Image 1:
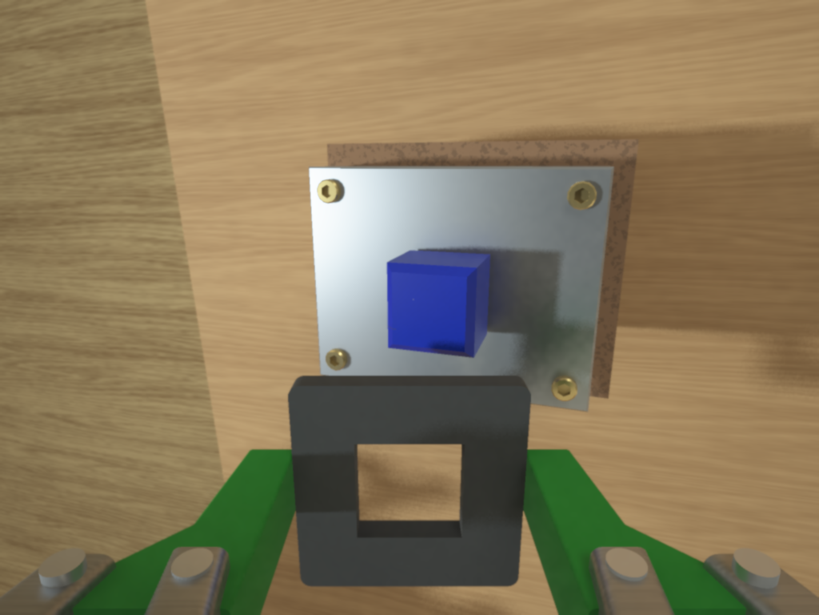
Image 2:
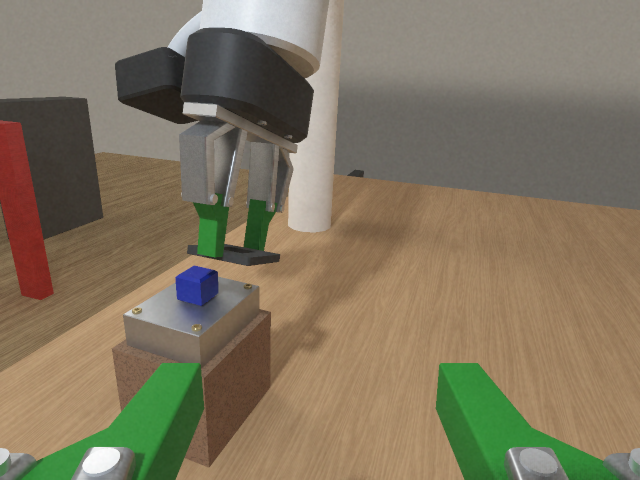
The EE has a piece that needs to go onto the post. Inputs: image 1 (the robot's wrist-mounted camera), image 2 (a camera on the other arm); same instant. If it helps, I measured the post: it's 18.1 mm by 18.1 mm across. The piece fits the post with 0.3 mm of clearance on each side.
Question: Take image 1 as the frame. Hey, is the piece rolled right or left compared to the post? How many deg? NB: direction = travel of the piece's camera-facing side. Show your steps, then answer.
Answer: Across its leading end, its midline runs from [300, 476] to [518, 476]
Matched to the post, that would run from [300, 476] to [518, 476]
So it's rolled about 0°
Final answer: 0°
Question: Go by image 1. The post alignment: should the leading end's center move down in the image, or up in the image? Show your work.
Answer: Leading end at [409, 476], post at [428, 312]
Gap along the axis ≈ 14.6 mm
Pushed straight on, it lands at [431, 436]
Its miss has a component of 123.8 px down in the image
Scale that way ≈ 4.57 px/mm
Offset = 123.8 / 4.57 = 27.1 mm
Final answer: Up
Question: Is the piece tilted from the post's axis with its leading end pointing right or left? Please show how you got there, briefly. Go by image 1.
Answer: Leading end at [409, 476]
10 mm back along its center line: [409, 512]
If it were straight, that would be at [390, 511]
The difference has a component of 18.3 px right
At about 5.89 px/mm, that's 18.3 / 5.89 = 3.1 mm
Its tail end leans asin(3.1 / 10) = 18° that way, so its leading end points left
Final answer: Left
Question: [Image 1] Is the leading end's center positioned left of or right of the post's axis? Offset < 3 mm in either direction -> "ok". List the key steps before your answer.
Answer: Leading end at [409, 476], post at [428, 312]
Gap along the axis ≈ 14.6 mm
Pushed straight on, it lands at [431, 436]
Its miss has a component of 4.7 px right
Scale that way ≈ 4.8 px/mm
Offset = 4.7 / 4.8 = 1.0 mm
Final answer: ok
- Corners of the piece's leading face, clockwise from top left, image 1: [293, 374], [525, 374], [512, 567], [306, 567]
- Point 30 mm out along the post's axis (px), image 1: [368, 370]
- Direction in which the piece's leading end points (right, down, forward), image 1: [0.00, -0.26, 0.96]
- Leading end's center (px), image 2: [235, 257]
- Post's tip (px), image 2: [196, 272]
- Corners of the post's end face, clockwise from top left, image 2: [178, 274], [194, 265], [214, 269], [199, 279]
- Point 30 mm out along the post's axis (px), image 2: [193, 226]
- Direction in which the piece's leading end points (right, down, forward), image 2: [-0.15, 0.99, 0.06]
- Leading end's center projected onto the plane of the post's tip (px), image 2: [235, 280]
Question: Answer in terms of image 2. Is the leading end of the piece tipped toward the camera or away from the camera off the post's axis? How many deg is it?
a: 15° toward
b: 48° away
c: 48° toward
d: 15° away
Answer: a
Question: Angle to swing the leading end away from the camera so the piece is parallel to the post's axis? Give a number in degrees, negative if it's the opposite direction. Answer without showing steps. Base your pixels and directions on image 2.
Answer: 15
